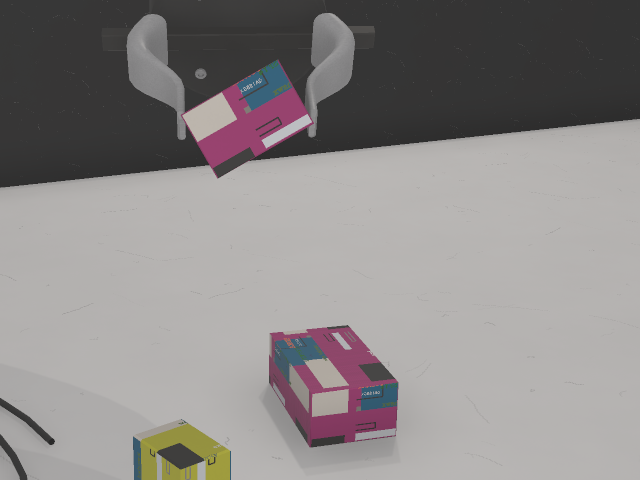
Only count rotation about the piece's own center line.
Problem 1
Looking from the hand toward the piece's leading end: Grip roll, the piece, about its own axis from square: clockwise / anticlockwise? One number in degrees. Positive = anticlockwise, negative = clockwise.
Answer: -29
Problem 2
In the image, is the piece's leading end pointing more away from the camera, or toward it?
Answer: toward
